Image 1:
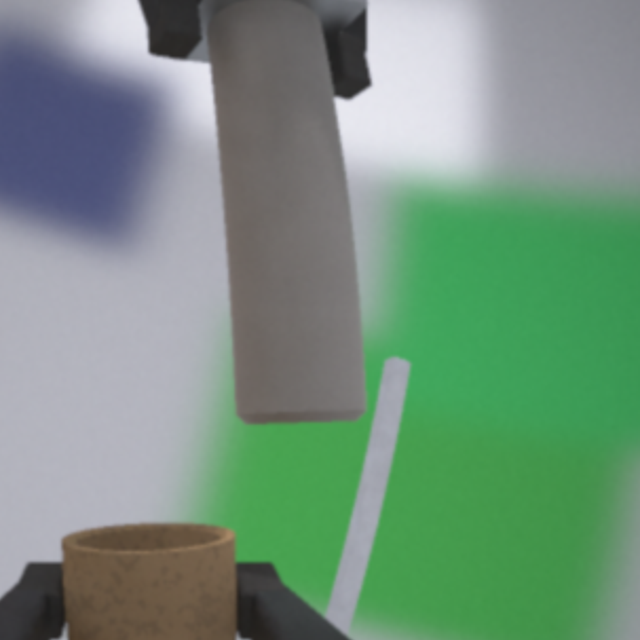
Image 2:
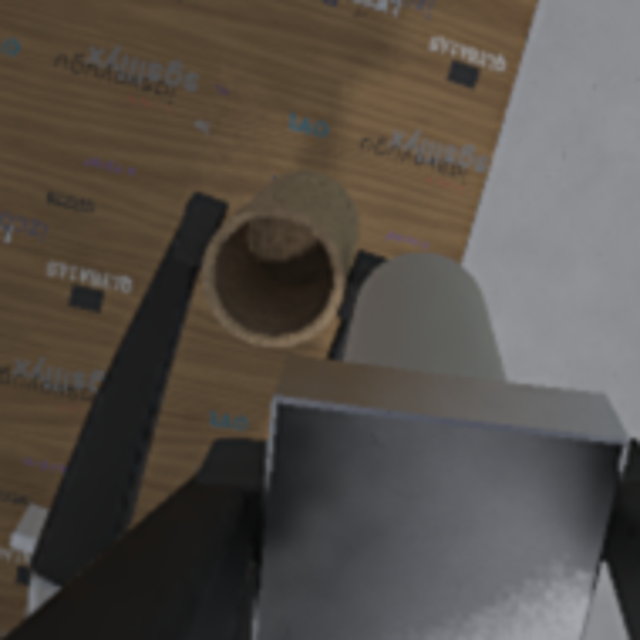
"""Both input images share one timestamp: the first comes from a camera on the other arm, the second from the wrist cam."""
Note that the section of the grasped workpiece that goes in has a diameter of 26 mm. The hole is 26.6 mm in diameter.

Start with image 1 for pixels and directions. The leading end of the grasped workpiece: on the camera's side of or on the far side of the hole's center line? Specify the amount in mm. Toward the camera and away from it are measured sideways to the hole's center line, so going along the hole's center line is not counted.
far side, 12.7 mm
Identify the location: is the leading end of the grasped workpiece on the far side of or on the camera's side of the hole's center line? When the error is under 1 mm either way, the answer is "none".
far side
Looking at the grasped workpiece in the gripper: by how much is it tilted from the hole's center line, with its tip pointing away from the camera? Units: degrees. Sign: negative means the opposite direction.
0
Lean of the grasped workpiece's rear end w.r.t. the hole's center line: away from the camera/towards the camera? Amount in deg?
0 deg
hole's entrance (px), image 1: [148, 535]
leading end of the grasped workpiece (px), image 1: [301, 422]
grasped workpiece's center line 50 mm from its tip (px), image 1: [283, 180]
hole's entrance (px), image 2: [272, 278]
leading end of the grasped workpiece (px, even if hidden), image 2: [420, 314]
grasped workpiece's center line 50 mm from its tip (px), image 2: [423, 401]
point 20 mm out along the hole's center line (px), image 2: [259, 301]
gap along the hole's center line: 19.3 mm
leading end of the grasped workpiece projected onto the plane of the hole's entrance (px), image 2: [419, 291]
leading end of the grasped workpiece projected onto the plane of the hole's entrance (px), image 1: [303, 520]
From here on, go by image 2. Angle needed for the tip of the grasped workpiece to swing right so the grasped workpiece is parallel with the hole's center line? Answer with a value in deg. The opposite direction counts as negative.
0
